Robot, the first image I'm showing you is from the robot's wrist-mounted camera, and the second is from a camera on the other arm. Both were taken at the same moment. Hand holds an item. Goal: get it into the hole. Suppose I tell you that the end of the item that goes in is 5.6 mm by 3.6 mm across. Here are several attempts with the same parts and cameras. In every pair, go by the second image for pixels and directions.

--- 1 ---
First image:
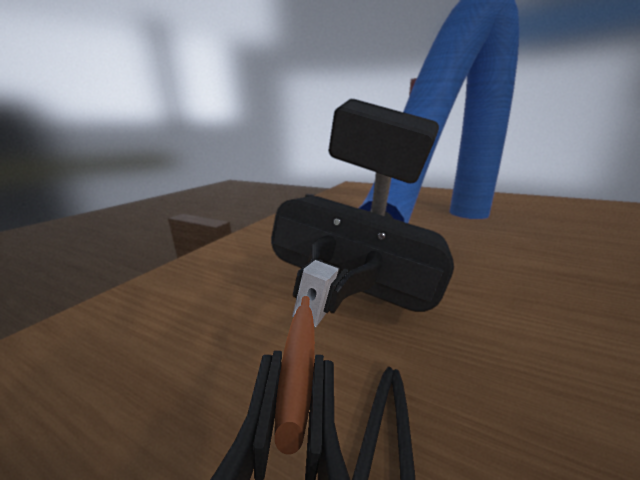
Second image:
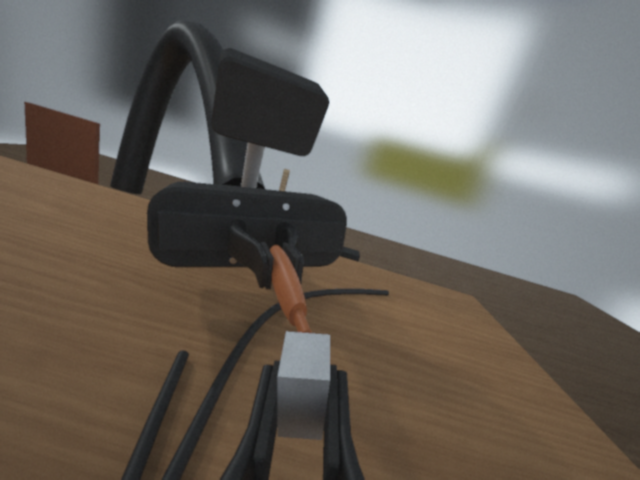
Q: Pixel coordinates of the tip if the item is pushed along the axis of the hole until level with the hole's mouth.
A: (304, 354)

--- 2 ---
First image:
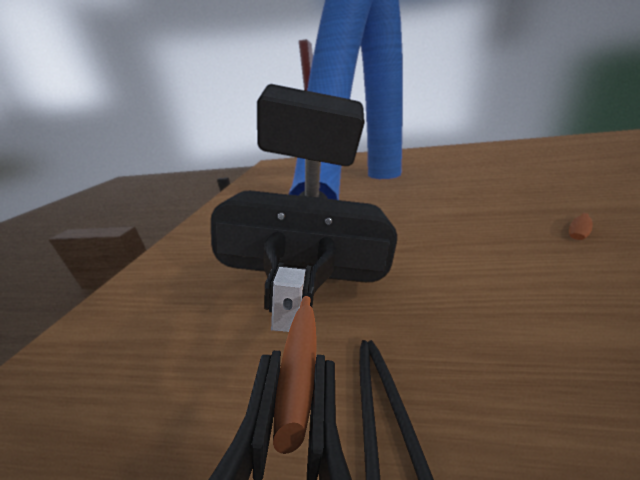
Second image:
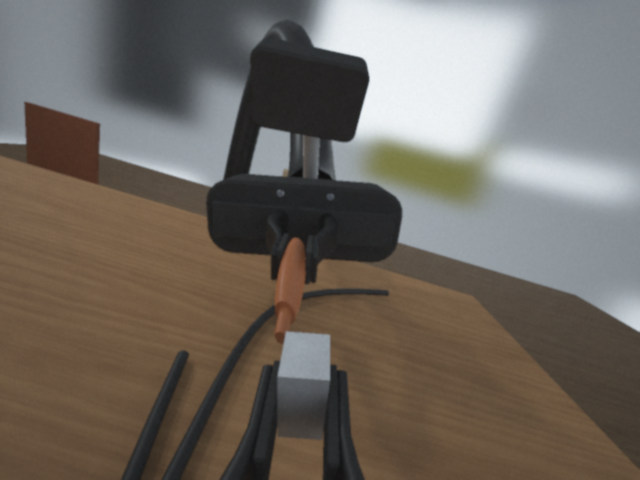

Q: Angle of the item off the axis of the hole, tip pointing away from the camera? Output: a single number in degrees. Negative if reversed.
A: 1

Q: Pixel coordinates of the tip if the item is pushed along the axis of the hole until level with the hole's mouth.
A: (279, 343)

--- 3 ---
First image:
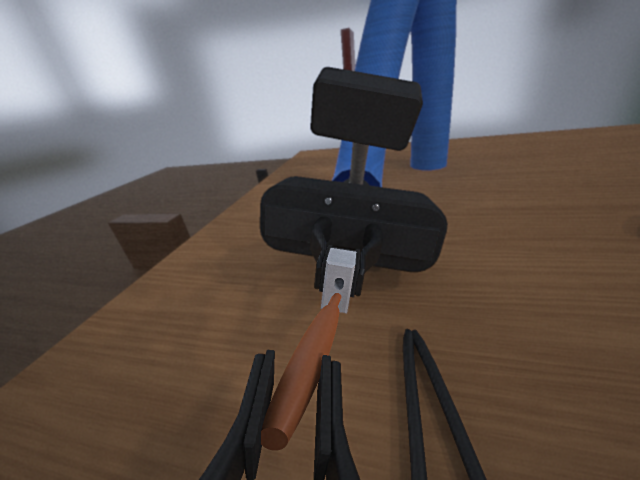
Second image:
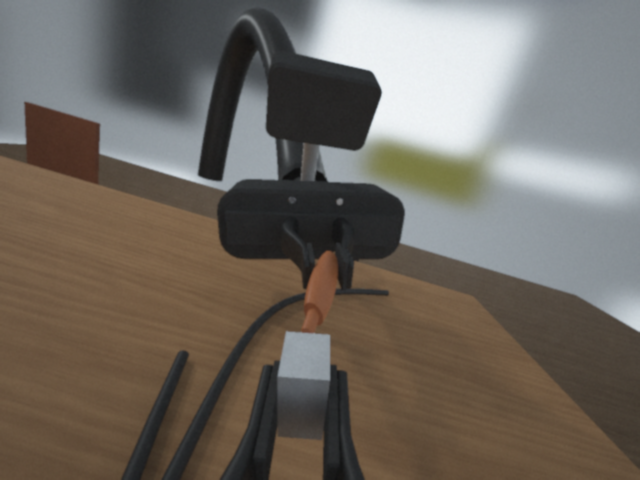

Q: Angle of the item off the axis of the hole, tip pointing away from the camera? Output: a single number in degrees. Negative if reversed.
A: -3

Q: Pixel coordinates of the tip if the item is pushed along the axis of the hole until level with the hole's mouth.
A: (304, 356)
